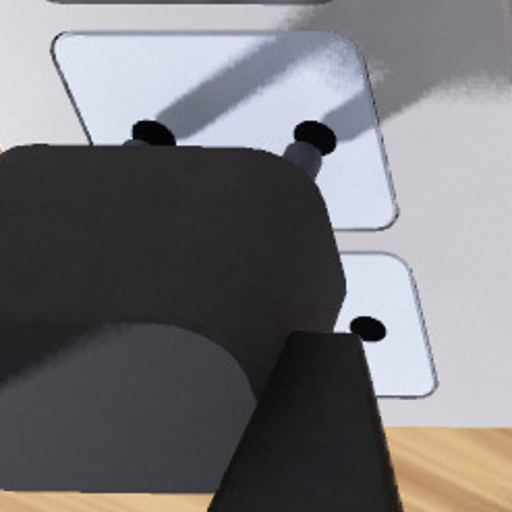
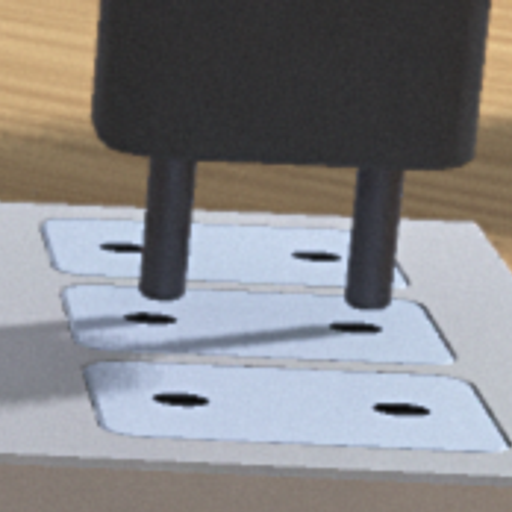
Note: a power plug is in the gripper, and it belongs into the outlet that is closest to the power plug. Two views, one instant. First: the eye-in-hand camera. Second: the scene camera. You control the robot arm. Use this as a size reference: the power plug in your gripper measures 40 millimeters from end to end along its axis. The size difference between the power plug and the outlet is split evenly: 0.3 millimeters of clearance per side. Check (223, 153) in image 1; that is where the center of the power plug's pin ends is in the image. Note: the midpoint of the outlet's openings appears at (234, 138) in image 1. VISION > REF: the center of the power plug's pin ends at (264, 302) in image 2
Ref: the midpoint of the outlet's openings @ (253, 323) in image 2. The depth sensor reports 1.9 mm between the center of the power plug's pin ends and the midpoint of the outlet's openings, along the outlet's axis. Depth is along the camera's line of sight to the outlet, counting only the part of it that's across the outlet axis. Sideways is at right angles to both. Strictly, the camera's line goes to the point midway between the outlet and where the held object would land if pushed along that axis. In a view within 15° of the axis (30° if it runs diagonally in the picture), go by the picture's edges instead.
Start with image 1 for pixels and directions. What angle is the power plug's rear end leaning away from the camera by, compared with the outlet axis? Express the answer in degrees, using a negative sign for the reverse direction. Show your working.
If it were straight, the power plug would be seen about 42° from end-on
It's seen about 42° from end-on
Its rear end leans 42 - 42 = 0°
So: 0
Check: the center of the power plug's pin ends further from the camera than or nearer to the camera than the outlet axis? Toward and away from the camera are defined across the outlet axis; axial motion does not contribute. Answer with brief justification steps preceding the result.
Image 1: tip at (223, 153), outlet at (234, 138)
Image 2: tip at (264, 302), outlet at (253, 323)
Let g be the gap along the axis, d the offset away from image 1's camera, and s the offset to the right in image 1
s ≈ -0.2 mm
In image 1 it looks 2.1 mm out along the axis: 0.65 g + 0.76 d = 2.1
In image 2 it looks 2.0 mm out along the axis: 0.98 g + 0.19 d + 0.11 s = 2.0
Solving: g = 1.8 mm, d = 1.2 mm
So: Further
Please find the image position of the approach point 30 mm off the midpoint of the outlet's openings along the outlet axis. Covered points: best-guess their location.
(135, 316)
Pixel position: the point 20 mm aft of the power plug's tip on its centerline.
(160, 266)
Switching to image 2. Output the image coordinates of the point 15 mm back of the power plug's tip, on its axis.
(279, 141)
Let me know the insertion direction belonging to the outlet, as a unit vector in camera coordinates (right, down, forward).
[-0.03, 0.94, 0.34]
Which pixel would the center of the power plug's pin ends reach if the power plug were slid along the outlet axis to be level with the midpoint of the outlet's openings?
(262, 321)
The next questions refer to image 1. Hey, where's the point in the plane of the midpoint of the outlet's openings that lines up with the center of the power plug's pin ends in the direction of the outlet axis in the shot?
(228, 144)
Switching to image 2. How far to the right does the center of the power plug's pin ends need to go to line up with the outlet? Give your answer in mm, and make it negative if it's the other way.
-0.8
